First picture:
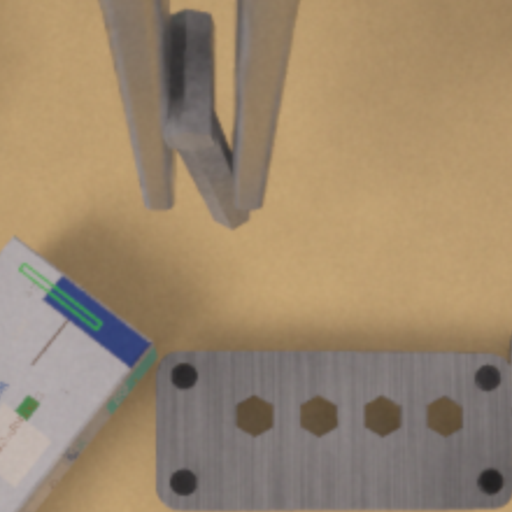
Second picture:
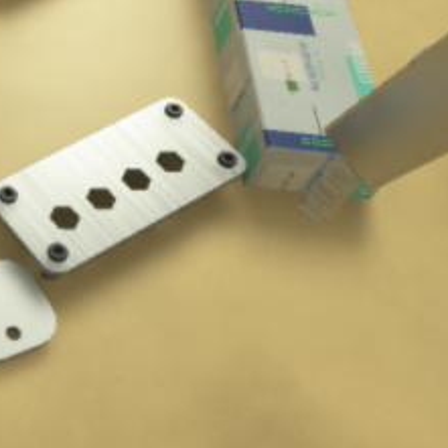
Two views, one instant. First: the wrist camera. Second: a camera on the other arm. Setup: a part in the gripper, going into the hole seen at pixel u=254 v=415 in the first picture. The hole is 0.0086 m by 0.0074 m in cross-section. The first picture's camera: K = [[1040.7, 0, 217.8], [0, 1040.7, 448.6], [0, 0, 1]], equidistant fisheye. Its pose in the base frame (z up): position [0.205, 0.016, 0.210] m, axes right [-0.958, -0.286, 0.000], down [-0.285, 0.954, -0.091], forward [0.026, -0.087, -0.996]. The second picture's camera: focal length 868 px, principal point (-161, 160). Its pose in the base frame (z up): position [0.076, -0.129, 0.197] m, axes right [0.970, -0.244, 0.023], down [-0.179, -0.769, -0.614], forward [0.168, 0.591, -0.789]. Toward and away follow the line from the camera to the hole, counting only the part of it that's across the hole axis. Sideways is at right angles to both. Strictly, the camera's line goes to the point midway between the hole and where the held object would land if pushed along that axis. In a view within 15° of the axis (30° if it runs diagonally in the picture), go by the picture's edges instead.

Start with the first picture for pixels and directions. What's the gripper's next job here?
Tilt the part's top 9 deg to the right, pivoting on its lower end. Move the part 4.5 mm to the right and 35.9 mm toward the bottom of the picture. Then push it straight in.
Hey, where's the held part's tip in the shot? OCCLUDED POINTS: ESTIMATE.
(232, 211)
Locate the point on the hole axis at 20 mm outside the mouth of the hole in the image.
(258, 401)
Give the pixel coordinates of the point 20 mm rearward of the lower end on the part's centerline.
(216, 175)
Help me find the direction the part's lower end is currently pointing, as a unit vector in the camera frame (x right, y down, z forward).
[0.15, 0.08, 0.99]
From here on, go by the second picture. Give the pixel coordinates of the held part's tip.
(312, 212)
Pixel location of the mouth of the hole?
(170, 161)
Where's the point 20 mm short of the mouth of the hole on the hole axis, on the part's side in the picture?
(195, 114)
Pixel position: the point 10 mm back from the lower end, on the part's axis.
(335, 185)
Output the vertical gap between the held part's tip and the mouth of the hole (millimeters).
17.4
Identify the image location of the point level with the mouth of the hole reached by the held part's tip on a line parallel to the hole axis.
(281, 250)
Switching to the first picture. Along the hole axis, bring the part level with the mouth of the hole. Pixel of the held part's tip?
(231, 238)
